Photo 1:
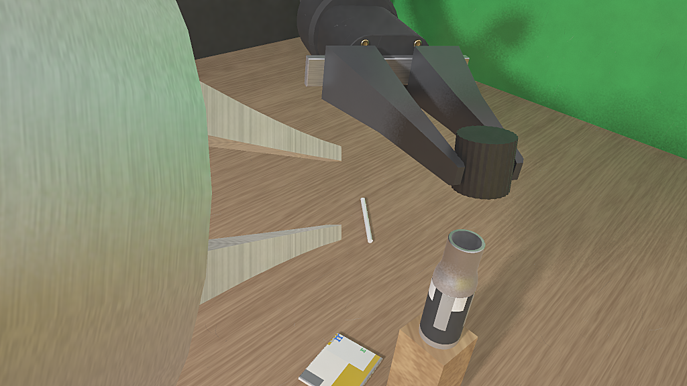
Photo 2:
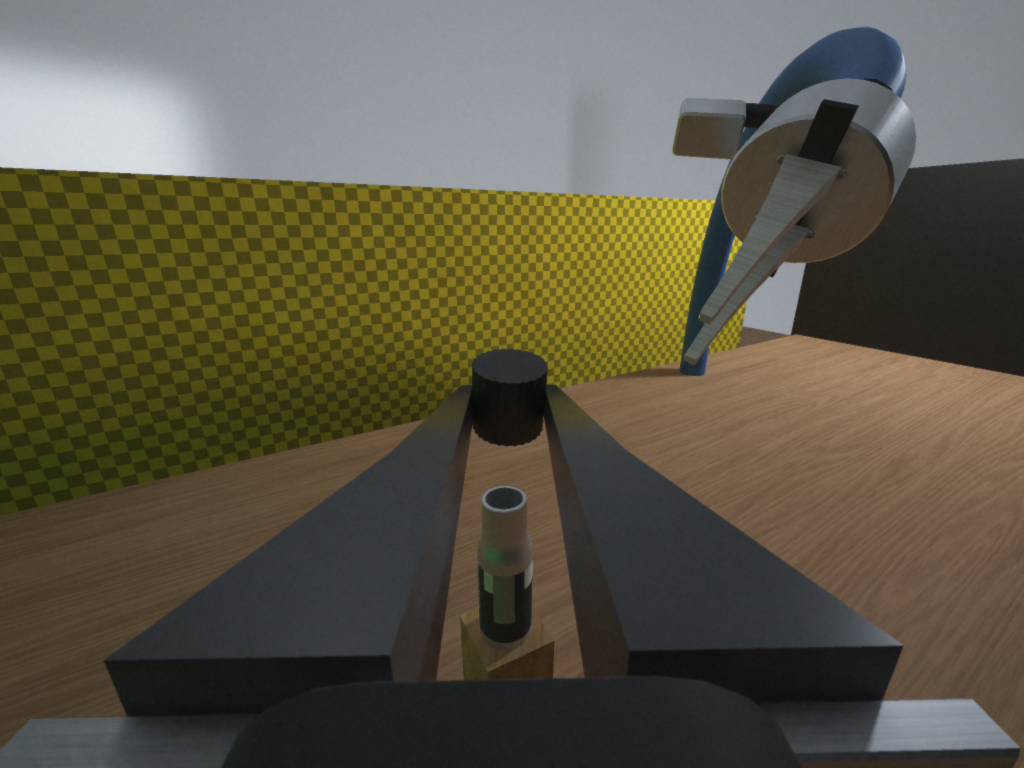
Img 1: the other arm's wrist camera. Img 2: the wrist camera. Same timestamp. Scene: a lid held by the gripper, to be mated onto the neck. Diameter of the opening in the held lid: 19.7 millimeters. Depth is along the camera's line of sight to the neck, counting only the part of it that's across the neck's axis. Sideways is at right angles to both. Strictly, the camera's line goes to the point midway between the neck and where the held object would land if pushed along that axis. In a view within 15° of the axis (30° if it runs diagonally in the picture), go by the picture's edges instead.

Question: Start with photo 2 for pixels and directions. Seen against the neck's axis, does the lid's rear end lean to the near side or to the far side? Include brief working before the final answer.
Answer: If it were straight, the lid would be seen about 65° from end-on
It's seen about 55° from end-on
Its rear end leans 65 - 55 = 10° to the near side, so its lower end points to the far side
Answer: Near side
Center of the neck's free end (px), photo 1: (466, 240)
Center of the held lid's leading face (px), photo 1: (480, 187)
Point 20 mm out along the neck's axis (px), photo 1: (476, 206)
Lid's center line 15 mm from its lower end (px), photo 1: (484, 155)
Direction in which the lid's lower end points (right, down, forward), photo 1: [-0.01, 0.91, 0.42]
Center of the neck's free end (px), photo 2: (504, 498)
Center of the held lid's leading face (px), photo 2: (507, 424)
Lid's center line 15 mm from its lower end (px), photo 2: (509, 389)
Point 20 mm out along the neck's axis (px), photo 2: (503, 451)
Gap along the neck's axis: 30.8 mm
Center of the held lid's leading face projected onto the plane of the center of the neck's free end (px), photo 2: (508, 497)
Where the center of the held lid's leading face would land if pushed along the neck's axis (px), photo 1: (464, 240)
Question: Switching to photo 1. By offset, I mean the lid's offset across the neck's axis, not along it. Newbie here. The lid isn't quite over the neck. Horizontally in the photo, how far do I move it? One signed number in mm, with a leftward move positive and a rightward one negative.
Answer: -1.0 mm
